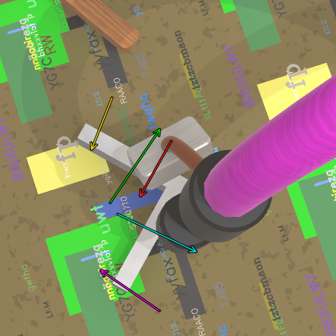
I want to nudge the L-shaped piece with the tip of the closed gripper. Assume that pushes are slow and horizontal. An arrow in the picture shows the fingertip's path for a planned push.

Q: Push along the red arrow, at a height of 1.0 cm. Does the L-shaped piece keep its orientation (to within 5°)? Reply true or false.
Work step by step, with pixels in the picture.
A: The push goes from (171, 141) to (140, 196).
In the picture, it goes mostly down.
The center of mass is at (139, 199).
The push's line passes through the center of mass.
Pushing down, through the center of mass, slides it with almost no turn.
Answer: true
